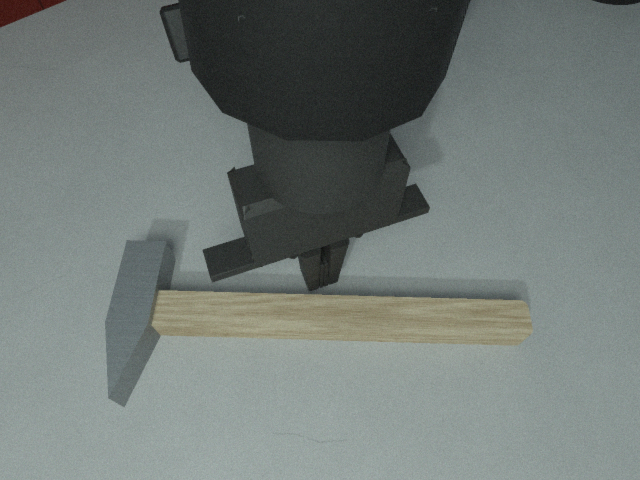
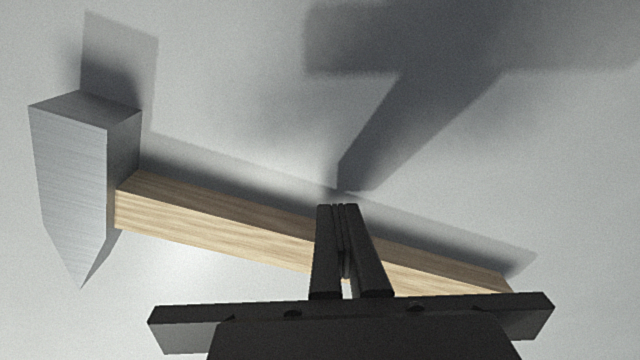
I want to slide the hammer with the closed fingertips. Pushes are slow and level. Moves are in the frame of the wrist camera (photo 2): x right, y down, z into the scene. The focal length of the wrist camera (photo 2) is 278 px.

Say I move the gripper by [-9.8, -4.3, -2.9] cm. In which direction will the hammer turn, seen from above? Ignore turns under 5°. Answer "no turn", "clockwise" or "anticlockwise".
anticlockwise
